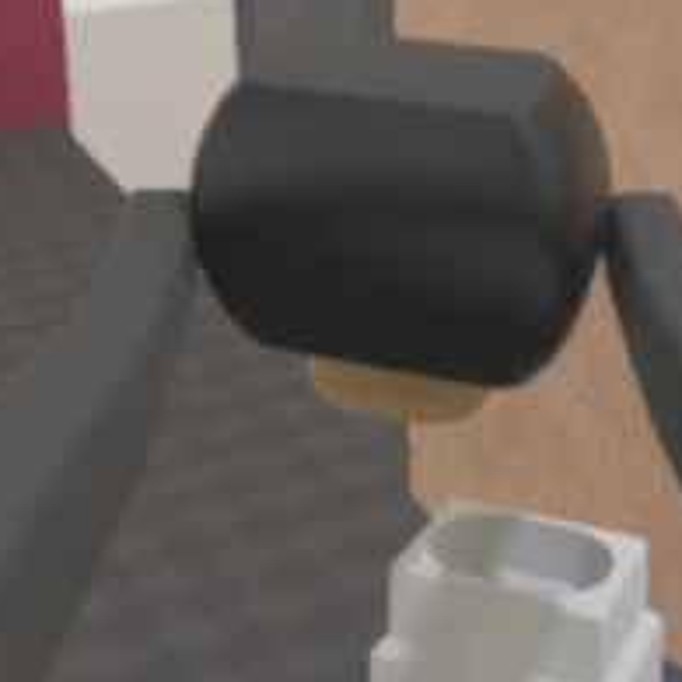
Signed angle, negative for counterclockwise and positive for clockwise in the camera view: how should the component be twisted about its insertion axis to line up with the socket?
7°
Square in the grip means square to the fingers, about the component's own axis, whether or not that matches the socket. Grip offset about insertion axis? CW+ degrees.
+17°
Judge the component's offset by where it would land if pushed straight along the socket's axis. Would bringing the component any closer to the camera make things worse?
Yes
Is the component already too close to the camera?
Yes
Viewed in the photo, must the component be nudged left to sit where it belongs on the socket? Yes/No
No
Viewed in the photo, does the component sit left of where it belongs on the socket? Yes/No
Yes
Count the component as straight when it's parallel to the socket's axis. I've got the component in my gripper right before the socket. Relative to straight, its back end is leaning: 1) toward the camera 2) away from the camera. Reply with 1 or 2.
1
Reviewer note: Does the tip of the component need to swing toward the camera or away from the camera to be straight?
The tip needs to swing 11° toward the camera.
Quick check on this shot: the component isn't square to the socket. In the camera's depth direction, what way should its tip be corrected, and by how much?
Toward the camera, 11°
